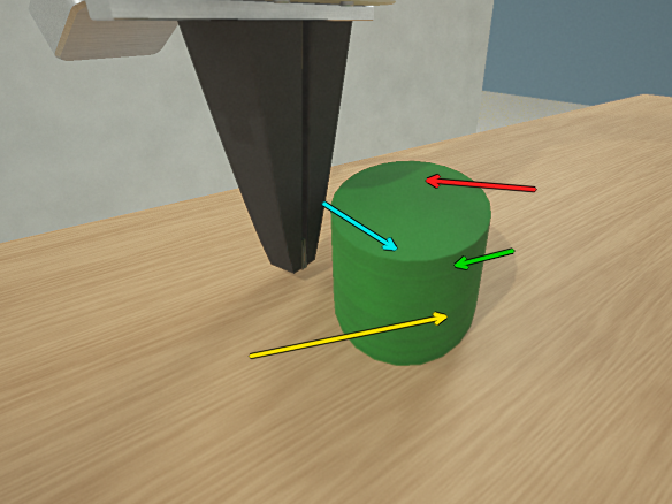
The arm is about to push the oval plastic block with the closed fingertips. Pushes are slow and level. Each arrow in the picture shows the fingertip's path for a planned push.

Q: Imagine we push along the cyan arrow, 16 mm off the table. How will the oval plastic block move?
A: It slides along with almost no turn.
